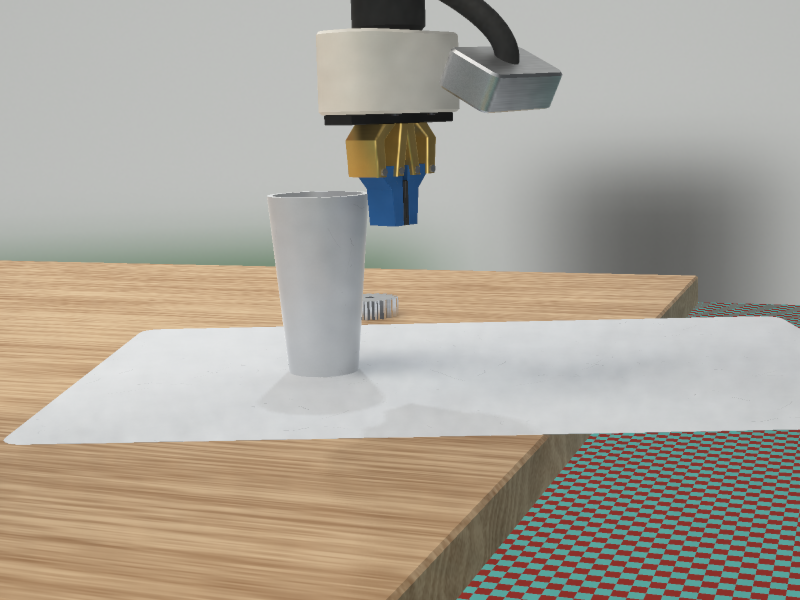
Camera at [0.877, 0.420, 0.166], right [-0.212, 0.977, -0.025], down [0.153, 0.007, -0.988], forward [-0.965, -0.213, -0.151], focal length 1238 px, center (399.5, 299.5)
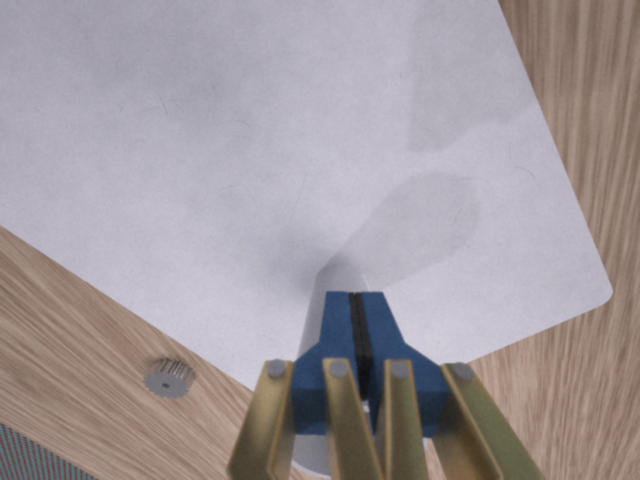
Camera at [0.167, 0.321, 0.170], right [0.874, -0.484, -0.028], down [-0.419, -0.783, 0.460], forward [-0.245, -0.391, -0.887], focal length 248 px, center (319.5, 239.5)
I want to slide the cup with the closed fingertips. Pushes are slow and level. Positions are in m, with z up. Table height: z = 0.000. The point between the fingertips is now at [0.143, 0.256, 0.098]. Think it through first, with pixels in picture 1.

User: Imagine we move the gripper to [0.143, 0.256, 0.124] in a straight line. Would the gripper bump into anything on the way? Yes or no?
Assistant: Path of the gripper's tip: [393, 224] to [392, 181]
Height above the table: 0.098 m to 0.124 m
Nothing is in the way.
Answer: No
